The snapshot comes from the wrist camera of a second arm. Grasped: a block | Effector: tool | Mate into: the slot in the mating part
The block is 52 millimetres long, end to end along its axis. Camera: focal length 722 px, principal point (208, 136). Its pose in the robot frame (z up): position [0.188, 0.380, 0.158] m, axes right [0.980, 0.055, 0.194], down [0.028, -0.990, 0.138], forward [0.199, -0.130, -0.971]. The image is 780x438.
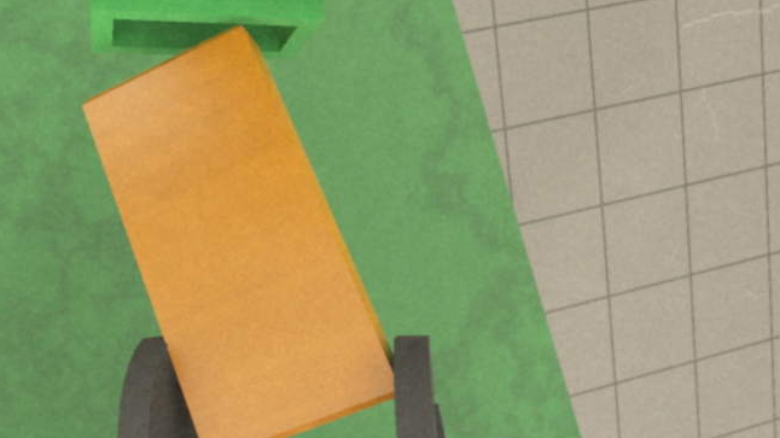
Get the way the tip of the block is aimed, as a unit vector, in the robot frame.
[-0.32, 0.83, -0.46]

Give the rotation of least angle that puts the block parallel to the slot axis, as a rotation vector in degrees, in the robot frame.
[8, -7, -18]

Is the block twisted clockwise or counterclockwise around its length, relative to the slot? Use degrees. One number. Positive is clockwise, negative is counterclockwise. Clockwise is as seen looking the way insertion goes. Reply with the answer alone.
-26

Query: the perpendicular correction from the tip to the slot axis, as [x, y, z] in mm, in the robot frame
[4.5, 0.5, 1.4]

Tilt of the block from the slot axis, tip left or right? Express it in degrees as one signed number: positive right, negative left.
-20

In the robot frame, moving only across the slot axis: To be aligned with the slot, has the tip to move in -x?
No

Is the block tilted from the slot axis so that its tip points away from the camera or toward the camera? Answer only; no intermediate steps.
Away

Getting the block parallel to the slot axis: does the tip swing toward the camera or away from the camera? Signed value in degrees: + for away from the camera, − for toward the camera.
-5

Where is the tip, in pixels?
(170, 71)

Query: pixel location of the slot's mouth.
(201, 36)

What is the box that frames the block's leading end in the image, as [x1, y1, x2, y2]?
[88, 25, 250, 111]

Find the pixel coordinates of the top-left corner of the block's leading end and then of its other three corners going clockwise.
(88, 98), (235, 25), (250, 44), (113, 111)

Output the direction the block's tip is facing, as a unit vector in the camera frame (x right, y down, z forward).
[-0.36, -0.89, 0.27]

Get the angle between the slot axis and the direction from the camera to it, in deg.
69

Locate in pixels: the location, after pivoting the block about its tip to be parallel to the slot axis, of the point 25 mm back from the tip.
(171, 241)

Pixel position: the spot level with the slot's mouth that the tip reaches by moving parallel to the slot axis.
(170, 38)

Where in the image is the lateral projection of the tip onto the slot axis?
(202, 69)
